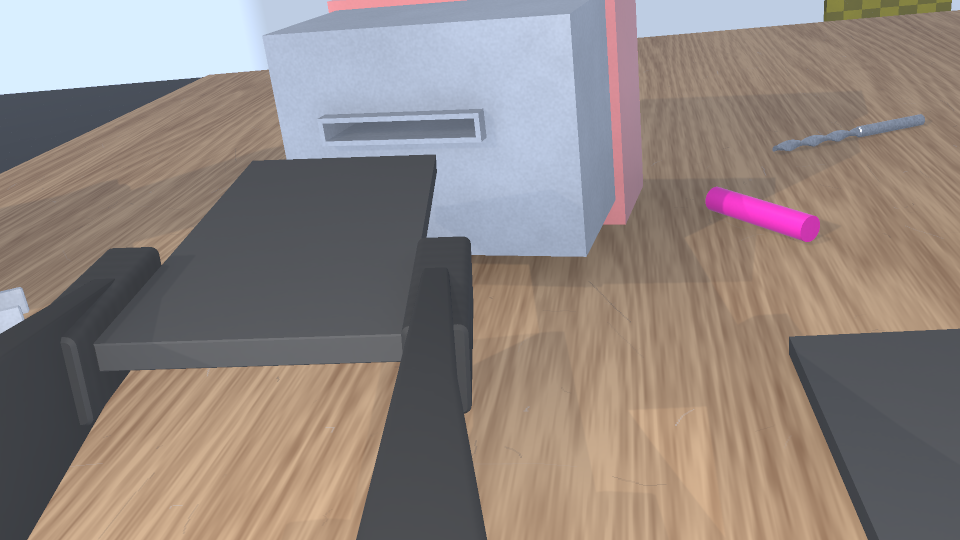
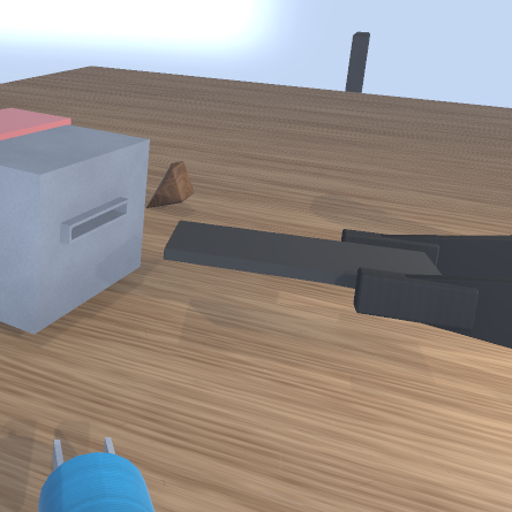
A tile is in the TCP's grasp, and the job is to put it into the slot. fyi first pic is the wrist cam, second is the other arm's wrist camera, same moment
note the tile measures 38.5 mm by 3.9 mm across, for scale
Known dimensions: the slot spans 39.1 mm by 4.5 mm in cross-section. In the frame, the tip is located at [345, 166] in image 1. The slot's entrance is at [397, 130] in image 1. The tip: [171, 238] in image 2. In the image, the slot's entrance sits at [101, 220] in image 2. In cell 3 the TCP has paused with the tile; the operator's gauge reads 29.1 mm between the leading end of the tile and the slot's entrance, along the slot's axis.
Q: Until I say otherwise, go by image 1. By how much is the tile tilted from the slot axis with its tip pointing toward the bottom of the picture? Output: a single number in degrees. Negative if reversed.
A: 2

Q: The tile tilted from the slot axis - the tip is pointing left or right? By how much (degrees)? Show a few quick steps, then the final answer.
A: Tip at [345, 166]
50 mm back along its center line: [301, 251]
If it were straight, that would be at [213, 257]
The difference has a component of 83.1 px right
At about 5.57 px/mm, that's 83.1 / 5.57 = 14.9 mm
Its rear end leans asin(14.9 / 50) = 17° that way, so its tip points left
=> 17 degrees left

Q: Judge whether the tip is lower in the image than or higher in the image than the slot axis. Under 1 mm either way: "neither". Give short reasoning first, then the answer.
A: Tip at [345, 166], slot at [397, 130]
Gap along the axis ≈ 29.1 mm
Pushed straight in, it lands at [397, 129]
Its miss has a component of 0.4 px toward the top of the picture
Scale that way ≈ 4.09 px/mm
Offset = 0.4 / 4.09 = 0.1 mm
=> neither

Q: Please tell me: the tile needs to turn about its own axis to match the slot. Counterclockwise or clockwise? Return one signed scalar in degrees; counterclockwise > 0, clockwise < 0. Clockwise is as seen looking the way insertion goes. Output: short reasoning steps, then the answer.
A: Across its tip, its midline runs from [254, 169] to [436, 163]
Matched to the slot, that would run from [255, 175] to [435, 156]
So it's rolled about 4° clockwise
=> 4
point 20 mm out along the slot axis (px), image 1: [362, 154]
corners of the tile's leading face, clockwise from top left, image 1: [252, 160], [435, 154], [436, 171], [255, 178]
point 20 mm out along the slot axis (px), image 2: [148, 232]
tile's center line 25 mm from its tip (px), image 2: [245, 248]
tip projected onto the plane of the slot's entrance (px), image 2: [101, 219]
